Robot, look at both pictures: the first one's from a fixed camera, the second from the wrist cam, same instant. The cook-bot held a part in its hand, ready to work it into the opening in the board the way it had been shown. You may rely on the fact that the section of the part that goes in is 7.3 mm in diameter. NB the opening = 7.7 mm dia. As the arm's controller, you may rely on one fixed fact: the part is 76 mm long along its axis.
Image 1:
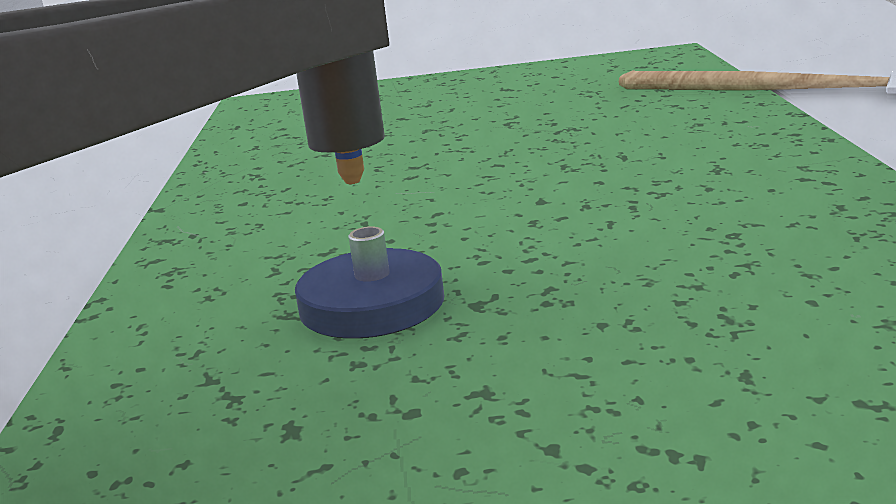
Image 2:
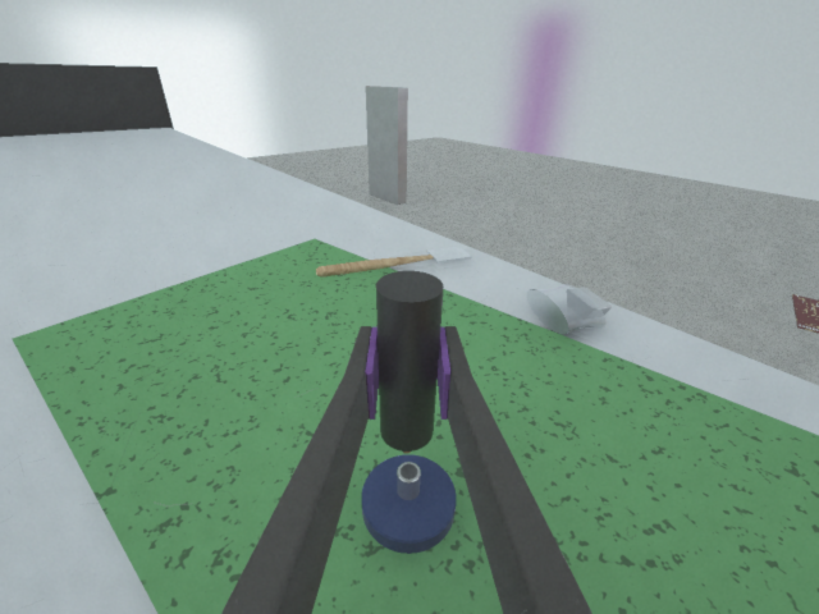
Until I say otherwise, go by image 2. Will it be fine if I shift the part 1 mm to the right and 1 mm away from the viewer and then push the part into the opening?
Yes. It's already straight, so go ahead.
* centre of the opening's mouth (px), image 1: [366, 232]
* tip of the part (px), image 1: [352, 181]
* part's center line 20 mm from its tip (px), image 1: [342, 111]
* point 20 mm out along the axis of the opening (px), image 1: [356, 165]
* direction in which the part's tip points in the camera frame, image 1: [0.10, 0.92, 0.38]
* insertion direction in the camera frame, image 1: [0.10, 0.92, 0.38]
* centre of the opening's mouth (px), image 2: [408, 471]
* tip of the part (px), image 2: [406, 449]
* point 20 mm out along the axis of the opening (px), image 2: [409, 439]
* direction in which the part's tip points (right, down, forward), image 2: [-0.02, 0.86, 0.51]
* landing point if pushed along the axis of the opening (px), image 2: [405, 473]
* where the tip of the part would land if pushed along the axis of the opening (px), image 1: [360, 232]
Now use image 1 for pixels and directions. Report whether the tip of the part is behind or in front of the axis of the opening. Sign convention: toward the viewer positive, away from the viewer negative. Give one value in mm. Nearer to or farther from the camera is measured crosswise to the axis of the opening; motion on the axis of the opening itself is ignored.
0
